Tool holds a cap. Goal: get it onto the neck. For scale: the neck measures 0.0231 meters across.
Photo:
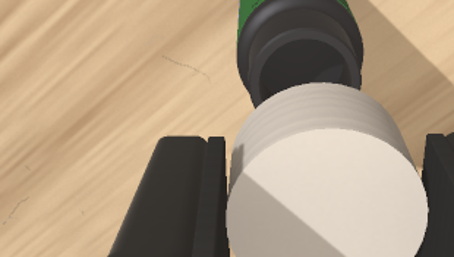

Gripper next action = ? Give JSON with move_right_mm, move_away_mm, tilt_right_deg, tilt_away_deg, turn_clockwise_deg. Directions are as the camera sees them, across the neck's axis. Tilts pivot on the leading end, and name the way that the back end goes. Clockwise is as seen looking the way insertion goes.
{"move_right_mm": 0.4, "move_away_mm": -0.2, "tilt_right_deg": 1, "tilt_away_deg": 1, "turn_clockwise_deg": 0}
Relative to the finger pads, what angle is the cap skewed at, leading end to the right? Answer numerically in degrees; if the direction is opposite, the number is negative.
0.7
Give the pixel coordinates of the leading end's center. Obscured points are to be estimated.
(317, 165)
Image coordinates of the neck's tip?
(305, 84)
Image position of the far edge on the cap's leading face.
(330, 237)
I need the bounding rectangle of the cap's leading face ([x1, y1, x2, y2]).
[231, 82, 404, 239]
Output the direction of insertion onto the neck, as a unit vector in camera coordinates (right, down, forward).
[-0.01, -0.51, 0.86]
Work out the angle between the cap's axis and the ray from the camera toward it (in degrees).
26.4
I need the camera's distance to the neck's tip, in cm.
14.3 cm
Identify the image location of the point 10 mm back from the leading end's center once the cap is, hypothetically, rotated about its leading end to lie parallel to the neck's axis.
(323, 196)
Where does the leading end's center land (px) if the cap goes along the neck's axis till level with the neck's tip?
(303, 86)
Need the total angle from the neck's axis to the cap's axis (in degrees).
0.9
